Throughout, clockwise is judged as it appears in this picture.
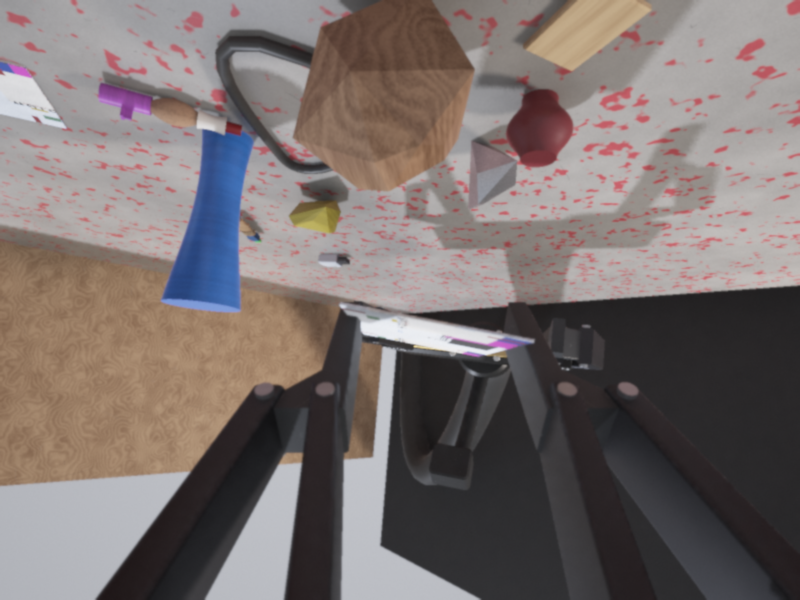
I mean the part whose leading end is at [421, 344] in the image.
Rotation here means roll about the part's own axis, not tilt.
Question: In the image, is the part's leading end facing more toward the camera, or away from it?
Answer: Away

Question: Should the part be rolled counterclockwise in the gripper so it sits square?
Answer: Yes
